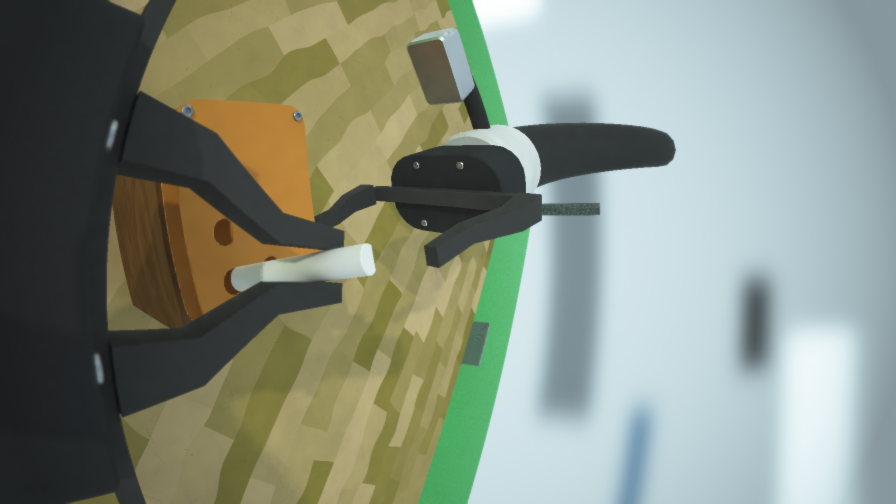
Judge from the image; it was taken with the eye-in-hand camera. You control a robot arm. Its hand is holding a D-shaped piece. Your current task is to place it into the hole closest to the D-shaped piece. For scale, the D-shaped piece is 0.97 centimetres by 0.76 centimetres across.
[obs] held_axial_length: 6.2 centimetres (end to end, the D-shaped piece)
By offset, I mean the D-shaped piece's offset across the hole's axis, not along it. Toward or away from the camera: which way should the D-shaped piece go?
Away from the camera
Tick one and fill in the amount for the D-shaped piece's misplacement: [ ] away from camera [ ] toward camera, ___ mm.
Toward camera, 3 mm
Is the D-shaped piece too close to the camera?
Yes.
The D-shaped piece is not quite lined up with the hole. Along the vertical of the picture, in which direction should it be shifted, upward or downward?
Downward
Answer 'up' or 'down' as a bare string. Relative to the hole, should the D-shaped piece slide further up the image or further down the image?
down
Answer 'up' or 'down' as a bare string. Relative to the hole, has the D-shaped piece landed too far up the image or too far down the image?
up
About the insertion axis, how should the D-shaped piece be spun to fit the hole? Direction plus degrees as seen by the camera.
CCW 7°
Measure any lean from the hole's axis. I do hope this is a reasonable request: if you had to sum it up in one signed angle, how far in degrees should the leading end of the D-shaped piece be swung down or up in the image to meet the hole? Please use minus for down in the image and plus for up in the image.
+10°
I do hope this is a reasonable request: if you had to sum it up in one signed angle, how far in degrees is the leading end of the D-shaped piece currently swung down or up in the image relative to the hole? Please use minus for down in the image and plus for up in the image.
-10°
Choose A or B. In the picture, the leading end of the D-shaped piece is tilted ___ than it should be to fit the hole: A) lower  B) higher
A
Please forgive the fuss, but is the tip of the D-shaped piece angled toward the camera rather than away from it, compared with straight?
Yes
